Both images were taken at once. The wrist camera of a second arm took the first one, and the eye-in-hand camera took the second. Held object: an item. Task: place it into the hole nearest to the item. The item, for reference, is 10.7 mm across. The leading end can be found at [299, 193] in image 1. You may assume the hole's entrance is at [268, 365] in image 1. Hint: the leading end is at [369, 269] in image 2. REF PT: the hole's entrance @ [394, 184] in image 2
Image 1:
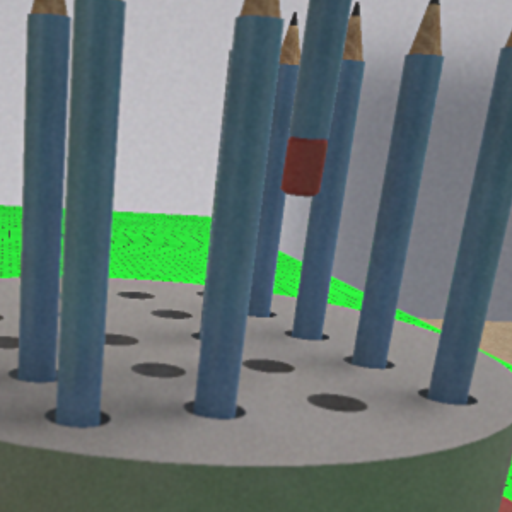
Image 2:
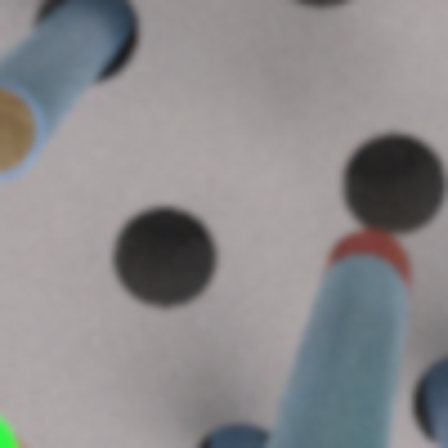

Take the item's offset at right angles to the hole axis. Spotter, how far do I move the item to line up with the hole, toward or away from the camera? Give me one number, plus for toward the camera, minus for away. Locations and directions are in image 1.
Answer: -5.9 mm
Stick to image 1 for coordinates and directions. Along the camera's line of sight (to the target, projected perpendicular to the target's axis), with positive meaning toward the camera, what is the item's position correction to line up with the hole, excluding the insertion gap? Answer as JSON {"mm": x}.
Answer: {"mm": -5.9}
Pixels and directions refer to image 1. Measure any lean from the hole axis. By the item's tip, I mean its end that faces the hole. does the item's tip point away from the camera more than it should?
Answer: yes
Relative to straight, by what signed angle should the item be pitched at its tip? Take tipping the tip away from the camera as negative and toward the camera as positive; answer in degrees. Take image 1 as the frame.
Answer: +5.5°
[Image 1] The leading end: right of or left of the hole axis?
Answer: right
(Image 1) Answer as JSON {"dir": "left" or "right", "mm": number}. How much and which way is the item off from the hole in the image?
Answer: {"dir": "right", "mm": 2.1}
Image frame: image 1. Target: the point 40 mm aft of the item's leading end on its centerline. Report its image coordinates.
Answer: [325, 33]
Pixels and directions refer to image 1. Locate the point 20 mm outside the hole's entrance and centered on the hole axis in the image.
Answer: [277, 301]
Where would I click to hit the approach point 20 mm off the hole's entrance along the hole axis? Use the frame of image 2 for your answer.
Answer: [403, 212]
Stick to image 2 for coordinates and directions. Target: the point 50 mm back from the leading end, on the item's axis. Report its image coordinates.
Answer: [342, 388]
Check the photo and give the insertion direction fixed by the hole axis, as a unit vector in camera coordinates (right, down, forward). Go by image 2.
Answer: [-0.06, -0.38, 0.92]
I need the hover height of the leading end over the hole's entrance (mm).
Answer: 51.1 mm
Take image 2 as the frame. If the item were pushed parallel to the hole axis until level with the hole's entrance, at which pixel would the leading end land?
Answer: [353, 188]
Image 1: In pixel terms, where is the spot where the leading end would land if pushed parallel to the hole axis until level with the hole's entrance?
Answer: [274, 371]
